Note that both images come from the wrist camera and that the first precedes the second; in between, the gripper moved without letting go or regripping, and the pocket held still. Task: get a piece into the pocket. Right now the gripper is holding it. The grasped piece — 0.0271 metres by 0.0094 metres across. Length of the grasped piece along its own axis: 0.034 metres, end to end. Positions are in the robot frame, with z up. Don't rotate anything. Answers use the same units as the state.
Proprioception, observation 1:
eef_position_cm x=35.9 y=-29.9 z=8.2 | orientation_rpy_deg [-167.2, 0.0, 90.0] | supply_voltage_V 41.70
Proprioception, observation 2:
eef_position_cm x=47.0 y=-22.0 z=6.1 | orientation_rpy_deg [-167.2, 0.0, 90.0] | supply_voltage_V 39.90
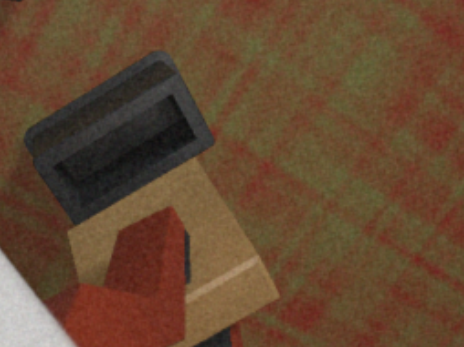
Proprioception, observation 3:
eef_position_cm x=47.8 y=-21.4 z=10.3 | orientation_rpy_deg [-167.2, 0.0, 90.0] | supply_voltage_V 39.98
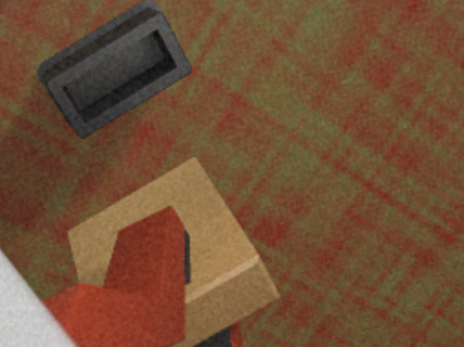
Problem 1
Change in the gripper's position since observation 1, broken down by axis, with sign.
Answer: x=11.9 y=8.5 z=2.1

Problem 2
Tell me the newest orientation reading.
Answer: [-167.2, 0.0, 90.0]
